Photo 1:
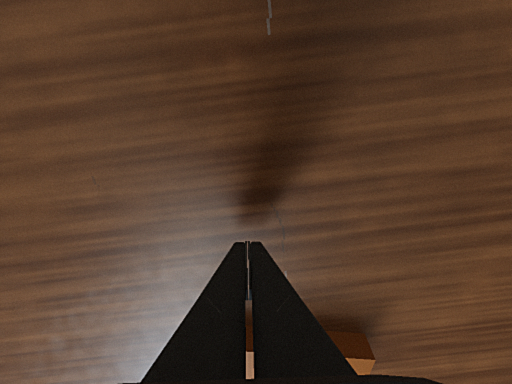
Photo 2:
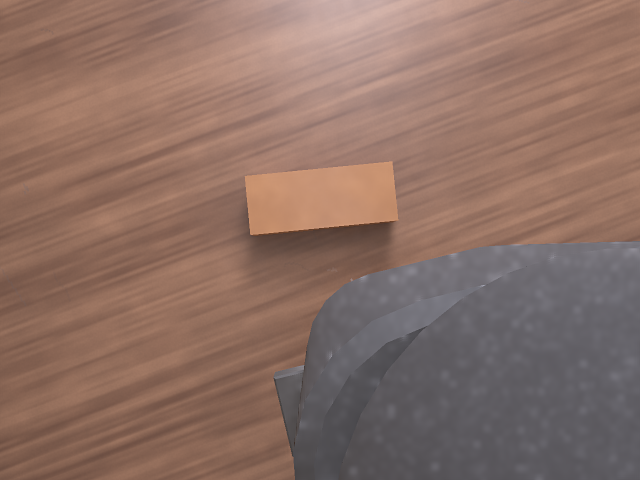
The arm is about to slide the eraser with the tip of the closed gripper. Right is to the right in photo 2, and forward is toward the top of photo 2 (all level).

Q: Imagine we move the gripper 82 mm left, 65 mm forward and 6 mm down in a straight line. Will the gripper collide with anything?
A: Yes
